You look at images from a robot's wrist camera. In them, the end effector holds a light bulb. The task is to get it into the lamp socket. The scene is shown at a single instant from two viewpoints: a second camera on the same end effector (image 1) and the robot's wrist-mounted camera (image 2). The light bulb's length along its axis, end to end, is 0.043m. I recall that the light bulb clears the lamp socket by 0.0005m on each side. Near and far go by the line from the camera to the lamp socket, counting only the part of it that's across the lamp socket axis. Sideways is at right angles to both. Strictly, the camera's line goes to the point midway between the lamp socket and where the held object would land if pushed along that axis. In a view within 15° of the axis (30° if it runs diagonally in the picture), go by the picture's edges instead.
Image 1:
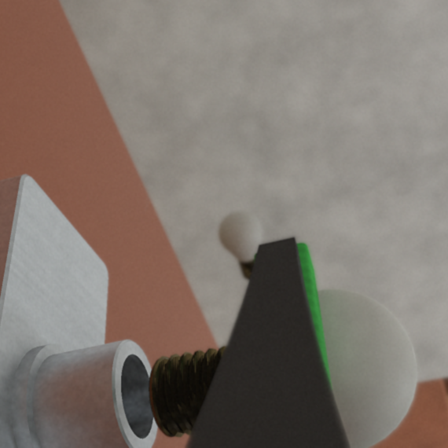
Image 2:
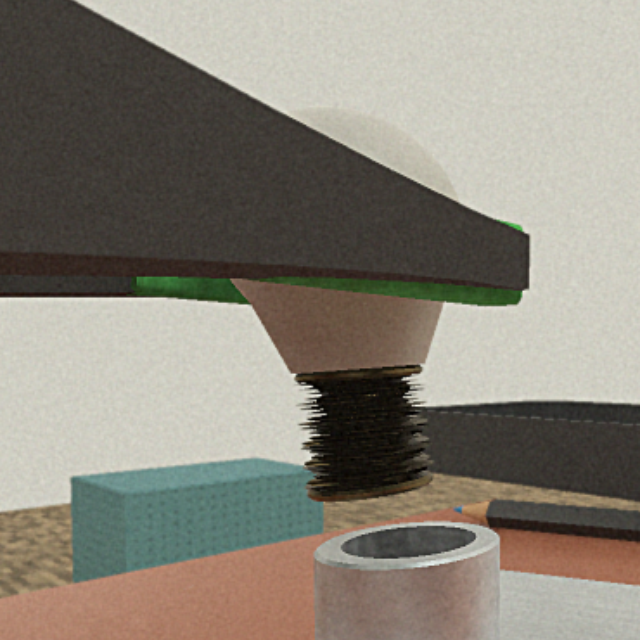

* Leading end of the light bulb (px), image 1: (165, 397)
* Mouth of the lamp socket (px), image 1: (138, 395)
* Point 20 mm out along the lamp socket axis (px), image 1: (244, 375)
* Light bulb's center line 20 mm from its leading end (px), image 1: (275, 378)
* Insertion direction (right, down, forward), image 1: [-0.96, 0.22, 0.17]
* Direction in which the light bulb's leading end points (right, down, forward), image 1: [-0.94, 0.22, 0.25]
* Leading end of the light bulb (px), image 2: (372, 489)
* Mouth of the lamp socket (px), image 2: (410, 540)
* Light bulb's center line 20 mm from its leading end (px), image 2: (354, 316)
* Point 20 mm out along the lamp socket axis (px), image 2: (409, 371)
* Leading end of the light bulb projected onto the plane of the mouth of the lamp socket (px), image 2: (373, 543)
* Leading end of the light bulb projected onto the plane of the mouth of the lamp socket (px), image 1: (130, 403)

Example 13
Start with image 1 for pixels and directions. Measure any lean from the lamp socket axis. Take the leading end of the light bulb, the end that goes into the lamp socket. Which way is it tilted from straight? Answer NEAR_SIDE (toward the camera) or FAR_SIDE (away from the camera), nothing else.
FAR_SIDE

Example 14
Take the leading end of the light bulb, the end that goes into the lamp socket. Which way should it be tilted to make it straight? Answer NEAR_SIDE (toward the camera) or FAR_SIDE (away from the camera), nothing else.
NEAR_SIDE

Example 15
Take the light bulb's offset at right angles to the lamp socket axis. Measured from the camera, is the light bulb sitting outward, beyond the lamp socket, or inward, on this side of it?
Inward

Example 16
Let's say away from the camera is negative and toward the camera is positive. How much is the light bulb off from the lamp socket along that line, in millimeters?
+4 mm

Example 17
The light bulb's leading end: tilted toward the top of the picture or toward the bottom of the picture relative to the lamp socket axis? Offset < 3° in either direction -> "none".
none
